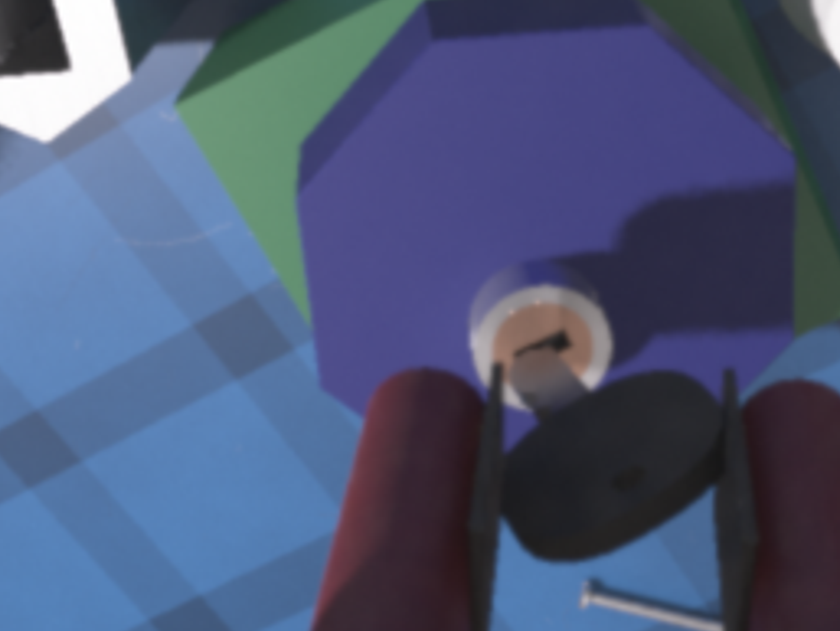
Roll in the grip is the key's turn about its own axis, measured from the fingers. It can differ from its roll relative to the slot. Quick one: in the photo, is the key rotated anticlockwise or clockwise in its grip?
It's rotated anticlockwise in its grip.
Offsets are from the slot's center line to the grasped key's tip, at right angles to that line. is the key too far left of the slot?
yes
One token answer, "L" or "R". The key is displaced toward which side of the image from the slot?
L
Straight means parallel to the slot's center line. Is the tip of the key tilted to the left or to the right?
The tip is tilted to the left.
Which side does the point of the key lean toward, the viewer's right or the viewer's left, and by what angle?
The viewer's left, 12.1°
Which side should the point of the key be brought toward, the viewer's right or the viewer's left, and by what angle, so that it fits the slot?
The viewer's right, 12.1°
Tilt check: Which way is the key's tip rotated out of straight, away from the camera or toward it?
The tip is rotated 2.8° away from the camera.
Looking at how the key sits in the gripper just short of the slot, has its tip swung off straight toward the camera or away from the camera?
Its tip has swung 2.8° away from the camera.
